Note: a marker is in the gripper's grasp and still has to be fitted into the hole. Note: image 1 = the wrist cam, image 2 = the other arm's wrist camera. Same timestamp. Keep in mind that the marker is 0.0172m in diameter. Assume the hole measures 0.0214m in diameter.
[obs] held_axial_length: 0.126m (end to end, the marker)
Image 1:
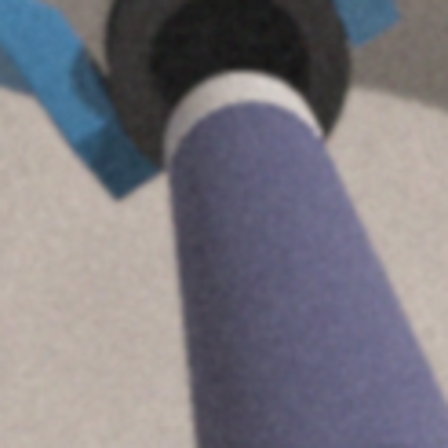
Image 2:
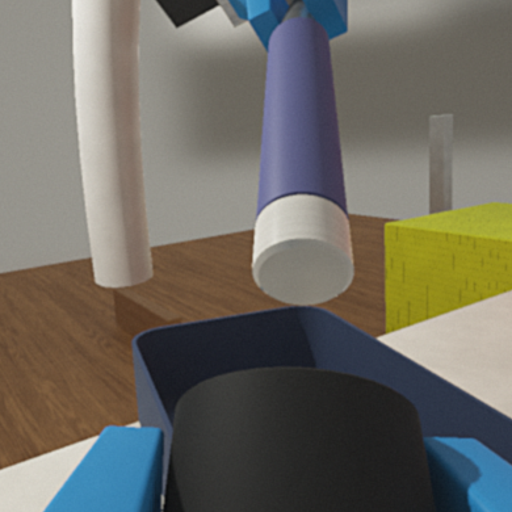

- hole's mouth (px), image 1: x=229, y=71
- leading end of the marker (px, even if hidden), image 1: x=241, y=146
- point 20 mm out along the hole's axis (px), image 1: x=238, y=96
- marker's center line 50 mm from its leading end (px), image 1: x=290, y=324
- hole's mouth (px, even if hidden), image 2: x=293, y=419
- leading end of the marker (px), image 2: x=302, y=277
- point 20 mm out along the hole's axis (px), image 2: x=291, y=293
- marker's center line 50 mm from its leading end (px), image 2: x=299, y=116
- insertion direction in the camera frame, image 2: [-0.08, 0.75, -0.65]
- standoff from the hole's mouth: 26.1 mm
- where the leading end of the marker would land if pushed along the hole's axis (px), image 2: x=307, y=431
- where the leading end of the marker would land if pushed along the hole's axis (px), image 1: x=229, y=106
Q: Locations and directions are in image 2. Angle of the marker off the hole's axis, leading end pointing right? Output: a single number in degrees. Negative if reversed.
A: -1
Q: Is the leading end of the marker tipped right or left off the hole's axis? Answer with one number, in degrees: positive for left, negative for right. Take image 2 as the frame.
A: 1
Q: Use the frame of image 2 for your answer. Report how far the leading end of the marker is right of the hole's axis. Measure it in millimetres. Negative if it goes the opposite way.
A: 1.8
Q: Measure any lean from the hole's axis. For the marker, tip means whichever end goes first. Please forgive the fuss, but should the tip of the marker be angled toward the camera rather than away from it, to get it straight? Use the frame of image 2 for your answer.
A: No
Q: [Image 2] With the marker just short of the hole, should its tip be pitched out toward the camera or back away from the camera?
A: Back away from the camera
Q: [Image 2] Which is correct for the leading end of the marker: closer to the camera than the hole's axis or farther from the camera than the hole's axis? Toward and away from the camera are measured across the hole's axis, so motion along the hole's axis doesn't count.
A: farther
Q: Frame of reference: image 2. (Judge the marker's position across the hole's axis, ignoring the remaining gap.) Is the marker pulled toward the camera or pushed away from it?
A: pushed
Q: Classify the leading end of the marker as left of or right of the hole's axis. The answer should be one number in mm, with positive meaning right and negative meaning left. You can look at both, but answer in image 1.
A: 0.0
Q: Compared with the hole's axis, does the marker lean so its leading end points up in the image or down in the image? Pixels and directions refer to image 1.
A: up
